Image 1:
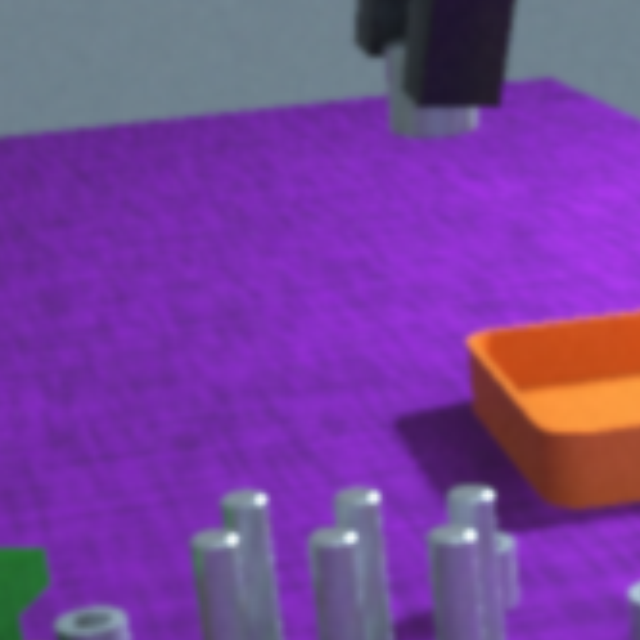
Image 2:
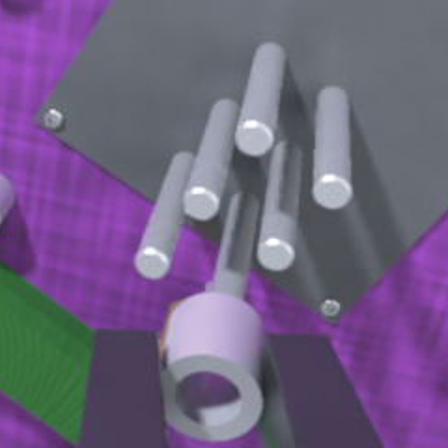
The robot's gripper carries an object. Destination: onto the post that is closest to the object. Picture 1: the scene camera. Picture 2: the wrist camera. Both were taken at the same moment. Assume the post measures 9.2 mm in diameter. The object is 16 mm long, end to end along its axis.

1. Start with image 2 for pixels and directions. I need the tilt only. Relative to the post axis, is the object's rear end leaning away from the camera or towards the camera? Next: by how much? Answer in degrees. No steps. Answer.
0°
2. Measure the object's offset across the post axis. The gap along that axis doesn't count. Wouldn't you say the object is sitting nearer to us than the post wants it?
No
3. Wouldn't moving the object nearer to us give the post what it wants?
Yes
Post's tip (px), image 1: [469, 491]
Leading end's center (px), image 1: [433, 129]
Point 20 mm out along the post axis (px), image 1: [461, 395]
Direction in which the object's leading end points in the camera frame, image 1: [0.03, 0.91, 0.41]
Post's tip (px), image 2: [253, 140]
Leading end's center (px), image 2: [216, 332]
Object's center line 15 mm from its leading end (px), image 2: [208, 395]
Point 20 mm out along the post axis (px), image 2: [246, 179]
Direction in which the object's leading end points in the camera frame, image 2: [0.16, -0.36, 0.92]
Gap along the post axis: 72 mm
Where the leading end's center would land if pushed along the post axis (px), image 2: [253, 144]
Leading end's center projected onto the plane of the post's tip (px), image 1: [464, 492]
